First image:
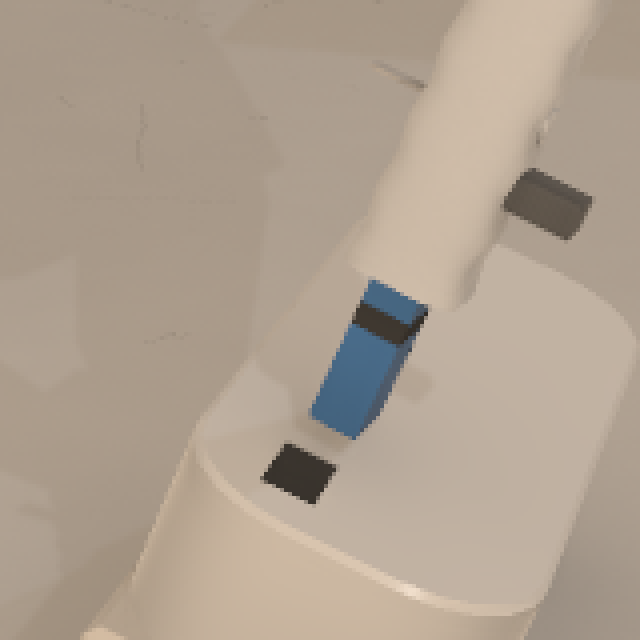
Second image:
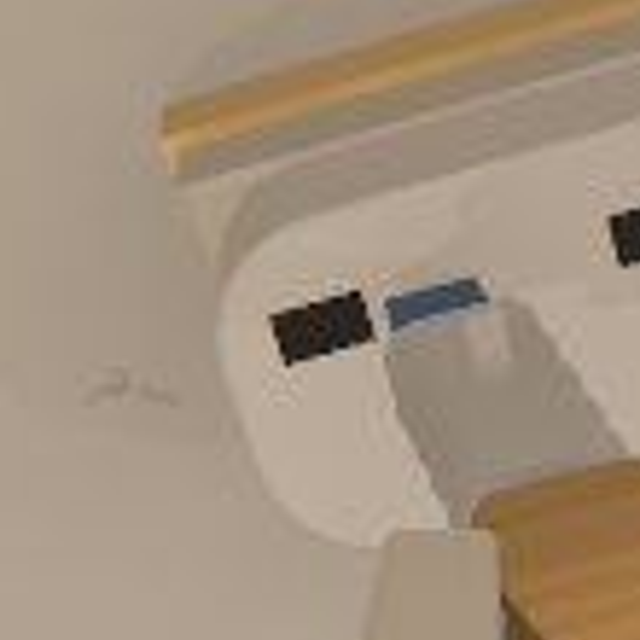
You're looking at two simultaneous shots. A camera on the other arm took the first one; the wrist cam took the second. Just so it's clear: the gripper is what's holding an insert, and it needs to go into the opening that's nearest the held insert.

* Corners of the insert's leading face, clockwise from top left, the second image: (385, 299), (471, 276), (481, 322), (396, 345)
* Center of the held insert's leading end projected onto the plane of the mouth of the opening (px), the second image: (432, 304)
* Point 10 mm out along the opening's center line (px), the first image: (343, 376)

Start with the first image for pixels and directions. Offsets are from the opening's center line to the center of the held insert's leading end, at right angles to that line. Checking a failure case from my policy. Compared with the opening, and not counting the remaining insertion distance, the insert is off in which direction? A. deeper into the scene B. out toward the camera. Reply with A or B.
A

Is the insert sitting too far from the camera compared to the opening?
Yes
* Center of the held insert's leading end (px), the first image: (342, 418)
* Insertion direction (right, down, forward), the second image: [-0.06, -0.44, 0.90]
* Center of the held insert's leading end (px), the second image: (433, 311)
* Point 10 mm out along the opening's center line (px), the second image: (326, 372)
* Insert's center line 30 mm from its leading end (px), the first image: (483, 116)

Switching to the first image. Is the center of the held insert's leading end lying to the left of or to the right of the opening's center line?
Right

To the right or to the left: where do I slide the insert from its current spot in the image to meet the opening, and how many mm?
To the left, 1.5 mm
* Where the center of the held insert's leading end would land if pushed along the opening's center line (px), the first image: (335, 434)
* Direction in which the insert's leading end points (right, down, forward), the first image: [-0.39, 0.88, 0.27]
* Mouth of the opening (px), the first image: (299, 473)
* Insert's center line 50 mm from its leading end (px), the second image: (573, 550)
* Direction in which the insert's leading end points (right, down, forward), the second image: [-0.18, -0.41, 0.90]
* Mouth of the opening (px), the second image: (322, 328)

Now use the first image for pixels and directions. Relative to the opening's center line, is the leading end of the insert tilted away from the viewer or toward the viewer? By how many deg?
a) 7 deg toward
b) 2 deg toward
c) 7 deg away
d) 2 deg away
a

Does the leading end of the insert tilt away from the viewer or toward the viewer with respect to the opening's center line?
Toward

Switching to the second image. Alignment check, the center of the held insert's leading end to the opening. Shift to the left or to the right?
Left

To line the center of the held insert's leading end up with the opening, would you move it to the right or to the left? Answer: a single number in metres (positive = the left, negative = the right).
+0.0098
